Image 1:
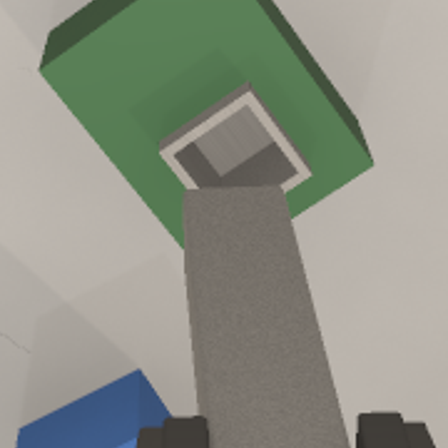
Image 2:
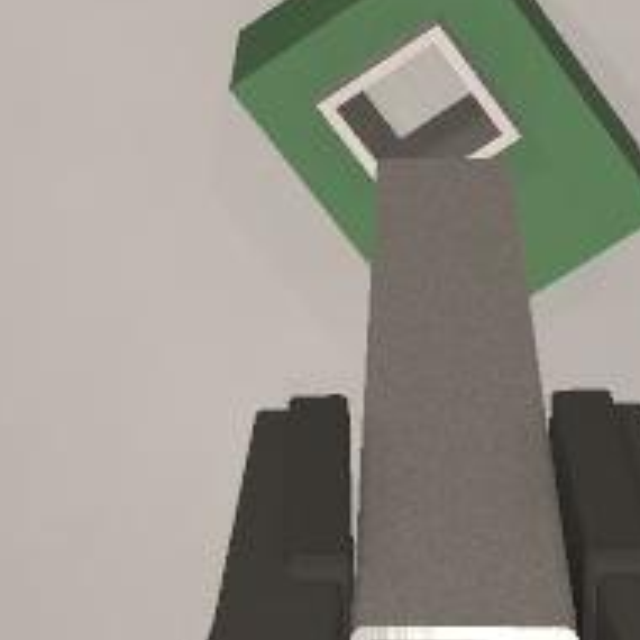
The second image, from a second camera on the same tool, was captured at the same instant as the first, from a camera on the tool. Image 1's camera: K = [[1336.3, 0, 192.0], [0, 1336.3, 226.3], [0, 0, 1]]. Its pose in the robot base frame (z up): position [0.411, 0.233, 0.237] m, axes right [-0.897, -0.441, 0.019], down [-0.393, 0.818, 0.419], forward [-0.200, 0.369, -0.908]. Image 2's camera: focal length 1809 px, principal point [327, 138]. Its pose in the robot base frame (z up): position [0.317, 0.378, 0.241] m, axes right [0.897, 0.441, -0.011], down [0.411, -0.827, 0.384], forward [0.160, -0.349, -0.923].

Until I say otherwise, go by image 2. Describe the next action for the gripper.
Swing the gripped extrusion's tail end 2.7° away from the camera, pivoting on its leading end. Roll it 34.6° counterclockwise, as seen from its tail end. Shift the gripped extrusion 0.0017 m left and 0.0007 m toward the camera. Then push it straight in.
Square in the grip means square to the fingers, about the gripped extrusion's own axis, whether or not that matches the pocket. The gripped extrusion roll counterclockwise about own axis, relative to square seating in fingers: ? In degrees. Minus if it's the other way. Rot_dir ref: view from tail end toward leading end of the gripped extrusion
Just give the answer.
-0.1
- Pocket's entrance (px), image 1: [236, 163]
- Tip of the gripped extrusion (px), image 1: [233, 232]
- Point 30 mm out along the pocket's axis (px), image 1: [245, 239]
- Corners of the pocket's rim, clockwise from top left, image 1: [172, 154], [247, 104], [298, 172], [225, 221]
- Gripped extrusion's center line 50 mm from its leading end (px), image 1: [267, 430]
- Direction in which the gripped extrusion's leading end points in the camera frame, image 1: [-0.05, -0.46, 0.89]
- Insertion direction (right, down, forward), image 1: [-0.02, -0.42, 0.91]
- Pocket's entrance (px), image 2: [419, 121]
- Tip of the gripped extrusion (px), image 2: [443, 221]
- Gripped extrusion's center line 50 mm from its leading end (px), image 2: [452, 443]
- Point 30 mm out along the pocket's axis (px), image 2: [428, 222]
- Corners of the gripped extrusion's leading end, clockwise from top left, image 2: [376, 159], [511, 158], [509, 281], [377, 281]
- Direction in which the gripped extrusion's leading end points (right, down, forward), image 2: [0.04, -0.34, 0.94]
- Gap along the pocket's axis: 0.0285 m
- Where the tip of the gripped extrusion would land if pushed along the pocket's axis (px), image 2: [432, 125]
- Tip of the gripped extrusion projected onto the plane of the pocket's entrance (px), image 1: [225, 161]
